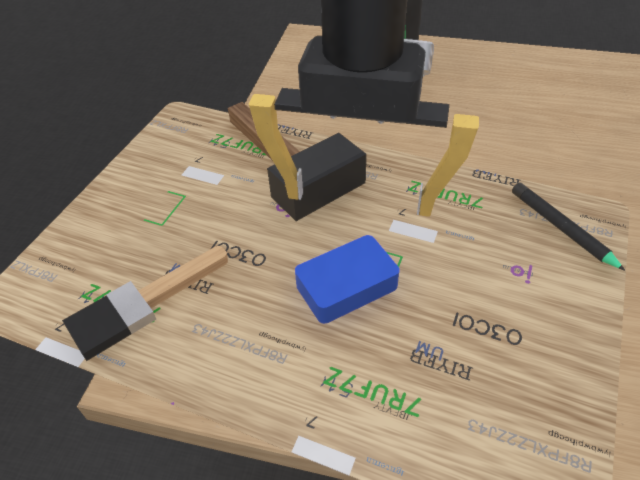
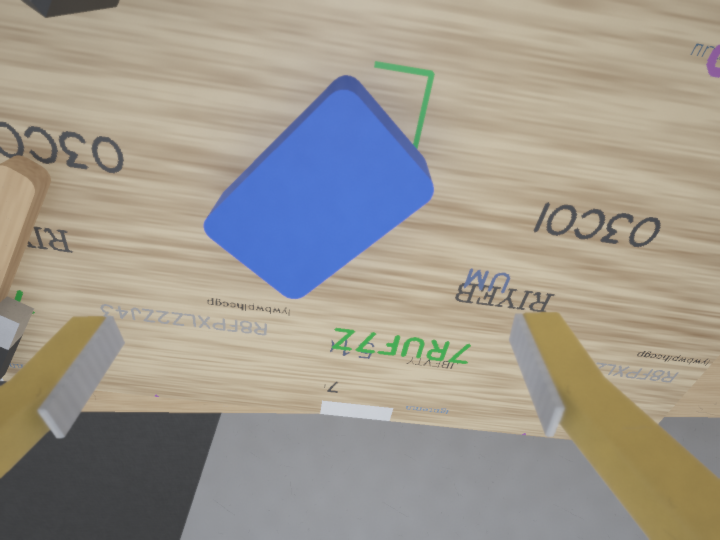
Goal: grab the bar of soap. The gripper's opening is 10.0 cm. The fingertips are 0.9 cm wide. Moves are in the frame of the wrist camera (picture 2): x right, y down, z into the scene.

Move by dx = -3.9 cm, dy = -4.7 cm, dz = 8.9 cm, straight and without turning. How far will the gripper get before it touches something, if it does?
About 9.0 cm

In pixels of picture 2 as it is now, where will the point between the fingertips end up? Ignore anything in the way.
[250, 201]

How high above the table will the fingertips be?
0.8 cm
